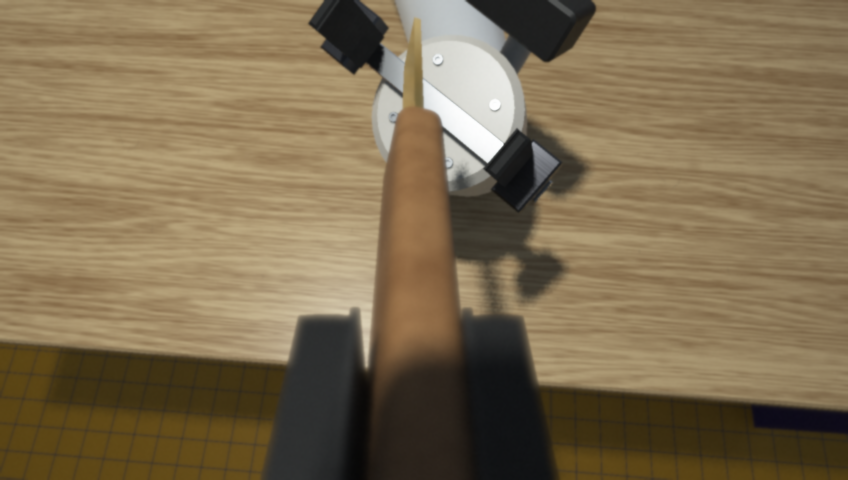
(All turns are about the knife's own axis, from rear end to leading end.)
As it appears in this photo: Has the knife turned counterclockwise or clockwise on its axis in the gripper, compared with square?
Clockwise

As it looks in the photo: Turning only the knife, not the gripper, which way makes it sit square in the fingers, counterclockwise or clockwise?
Counterclockwise
